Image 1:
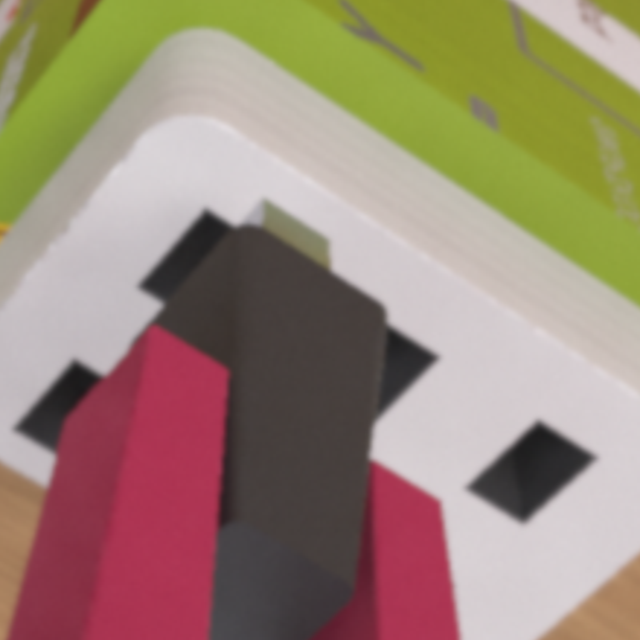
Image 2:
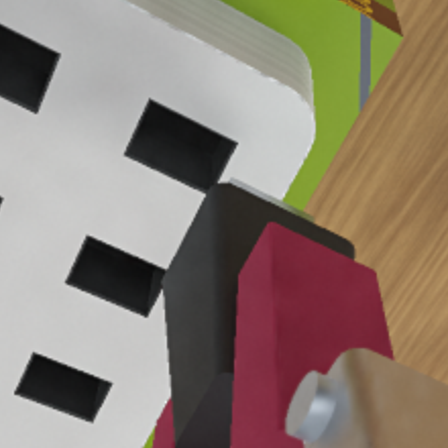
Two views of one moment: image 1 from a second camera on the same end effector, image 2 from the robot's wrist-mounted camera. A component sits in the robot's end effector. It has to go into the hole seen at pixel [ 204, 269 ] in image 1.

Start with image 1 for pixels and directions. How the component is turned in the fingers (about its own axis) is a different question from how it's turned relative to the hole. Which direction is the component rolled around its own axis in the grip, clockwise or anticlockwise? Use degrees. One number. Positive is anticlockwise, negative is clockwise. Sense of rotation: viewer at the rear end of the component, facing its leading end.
0.0
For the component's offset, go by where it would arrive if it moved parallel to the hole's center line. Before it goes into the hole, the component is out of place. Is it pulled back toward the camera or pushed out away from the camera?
Pulled back
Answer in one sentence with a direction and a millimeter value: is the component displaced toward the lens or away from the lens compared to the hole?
It is displaced 10.8 mm toward the lens.
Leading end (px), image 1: (260, 255)
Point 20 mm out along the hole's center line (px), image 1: (193, 382)
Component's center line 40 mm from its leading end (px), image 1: (248, 531)
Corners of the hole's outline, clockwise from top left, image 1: (206, 211), (269, 251), (202, 325), (140, 286)
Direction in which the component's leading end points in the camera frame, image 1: [0.05, -0.47, 0.88]
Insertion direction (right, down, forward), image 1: [0.05, -0.47, 0.88]
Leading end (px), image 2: (259, 220)
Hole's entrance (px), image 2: (180, 149)
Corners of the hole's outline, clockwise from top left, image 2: (150, 102), (234, 144), (209, 193), (127, 154)
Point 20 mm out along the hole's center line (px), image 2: (170, 213)
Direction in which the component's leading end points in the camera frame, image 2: [-0.08, -0.63, 0.77]
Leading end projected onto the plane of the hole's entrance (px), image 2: (260, 181)
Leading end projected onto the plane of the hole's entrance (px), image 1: (263, 192)
